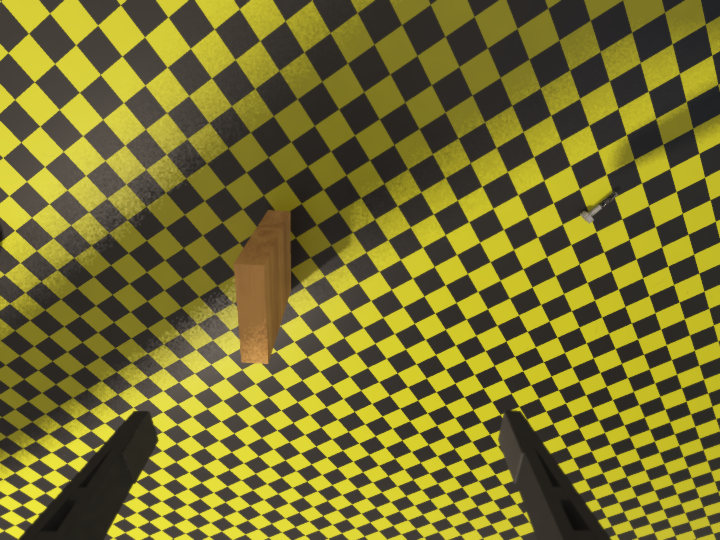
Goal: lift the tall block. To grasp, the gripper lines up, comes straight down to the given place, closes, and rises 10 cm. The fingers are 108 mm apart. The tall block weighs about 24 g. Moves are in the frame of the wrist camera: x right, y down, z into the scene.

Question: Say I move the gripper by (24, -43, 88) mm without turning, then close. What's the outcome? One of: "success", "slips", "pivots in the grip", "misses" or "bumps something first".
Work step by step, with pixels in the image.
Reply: Open fingertips: (285, 280) and (488, 279)
Their height above the table: 21 mm
Way in: a finger hits the tall block at (267, 342).
Answer: bumps something first

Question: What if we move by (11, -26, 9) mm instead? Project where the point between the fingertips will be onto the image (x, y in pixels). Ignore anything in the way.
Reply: (363, 336)

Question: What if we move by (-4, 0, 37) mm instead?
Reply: (324, 390)

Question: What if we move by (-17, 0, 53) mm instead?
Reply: (299, 379)

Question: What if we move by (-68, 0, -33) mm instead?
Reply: (19, 481)

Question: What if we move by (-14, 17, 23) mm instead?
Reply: (294, 448)

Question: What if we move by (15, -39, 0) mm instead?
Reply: (375, 300)

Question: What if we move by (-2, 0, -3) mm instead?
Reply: (320, 430)
